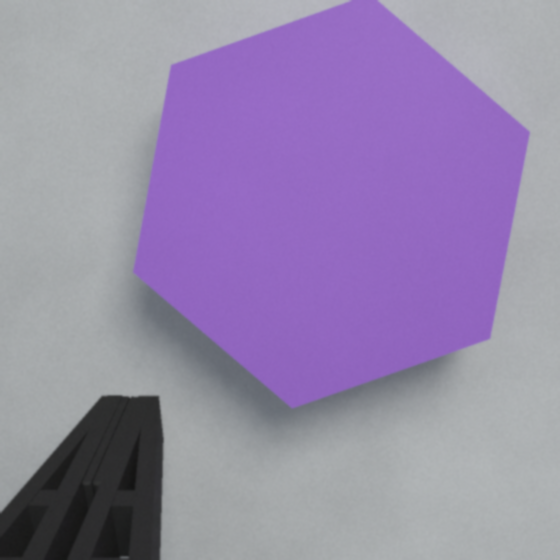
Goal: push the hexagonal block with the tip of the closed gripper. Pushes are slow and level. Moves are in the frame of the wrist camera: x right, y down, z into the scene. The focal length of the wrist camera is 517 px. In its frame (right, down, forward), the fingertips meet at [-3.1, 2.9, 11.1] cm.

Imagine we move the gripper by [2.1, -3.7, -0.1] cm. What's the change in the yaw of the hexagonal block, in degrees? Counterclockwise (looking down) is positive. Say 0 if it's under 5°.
-13
